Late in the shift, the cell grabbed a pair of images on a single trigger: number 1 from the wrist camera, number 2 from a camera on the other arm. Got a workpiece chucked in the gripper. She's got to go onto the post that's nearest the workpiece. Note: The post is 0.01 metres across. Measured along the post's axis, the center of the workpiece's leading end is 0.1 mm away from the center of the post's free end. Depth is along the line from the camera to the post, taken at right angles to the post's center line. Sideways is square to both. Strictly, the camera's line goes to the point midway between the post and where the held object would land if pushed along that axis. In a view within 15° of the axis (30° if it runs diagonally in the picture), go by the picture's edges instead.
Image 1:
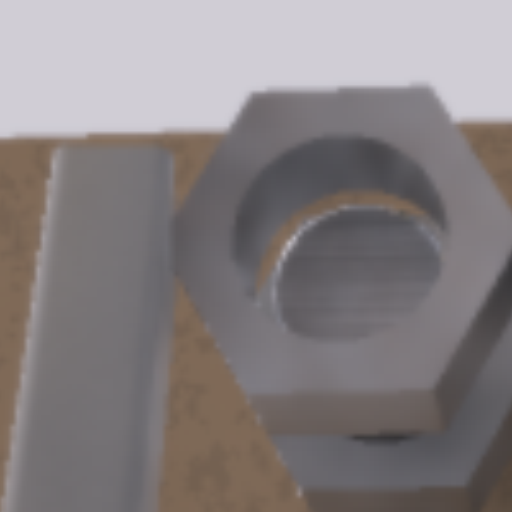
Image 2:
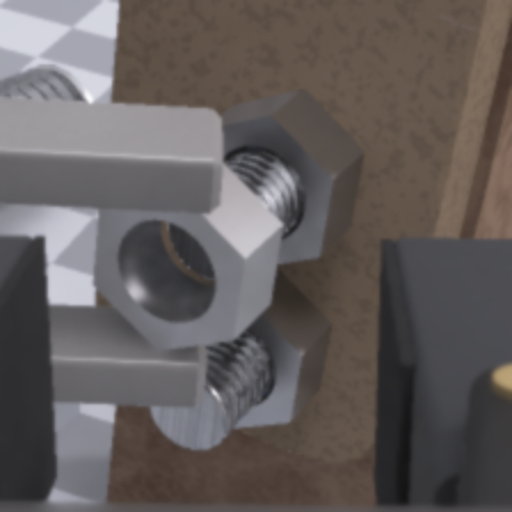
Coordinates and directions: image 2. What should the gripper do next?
It's lined up and straight, so slide it straight on.
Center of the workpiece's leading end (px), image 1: [358, 287]
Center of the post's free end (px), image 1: [361, 288]
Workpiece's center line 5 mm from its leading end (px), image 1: [347, 258]
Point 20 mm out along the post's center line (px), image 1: [315, 157]
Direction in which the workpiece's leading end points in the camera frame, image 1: [0.12, 0.40, 0.91]
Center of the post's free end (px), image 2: [208, 237]
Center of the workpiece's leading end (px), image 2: [207, 237]
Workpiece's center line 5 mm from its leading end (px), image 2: [183, 257]
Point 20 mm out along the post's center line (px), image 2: [106, 325]
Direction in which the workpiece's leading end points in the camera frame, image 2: [0.45, -0.51, 0.74]
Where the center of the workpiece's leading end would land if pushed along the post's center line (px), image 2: [208, 236]
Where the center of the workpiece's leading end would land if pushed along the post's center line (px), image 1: [358, 288]

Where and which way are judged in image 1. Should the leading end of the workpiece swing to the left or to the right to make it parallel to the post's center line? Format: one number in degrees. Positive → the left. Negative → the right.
0.0
